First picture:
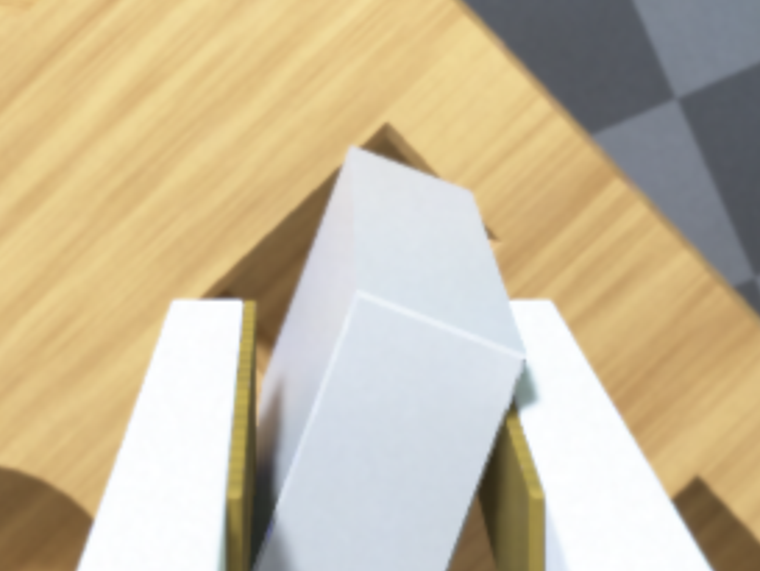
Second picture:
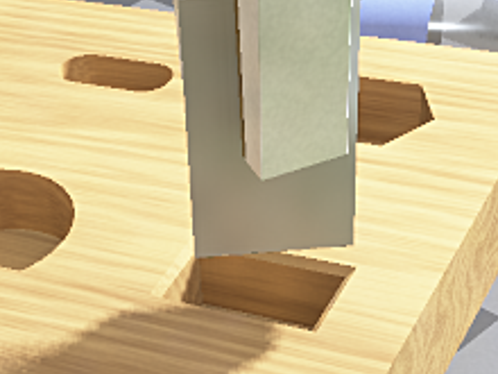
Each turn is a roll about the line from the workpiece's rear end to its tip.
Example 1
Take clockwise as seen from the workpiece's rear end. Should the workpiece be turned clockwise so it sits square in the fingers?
no
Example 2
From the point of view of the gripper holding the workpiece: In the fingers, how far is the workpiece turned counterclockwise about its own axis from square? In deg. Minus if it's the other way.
-21
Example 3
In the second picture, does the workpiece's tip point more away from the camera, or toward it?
away
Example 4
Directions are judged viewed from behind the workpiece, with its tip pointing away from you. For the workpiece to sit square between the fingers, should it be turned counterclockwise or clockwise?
counterclockwise
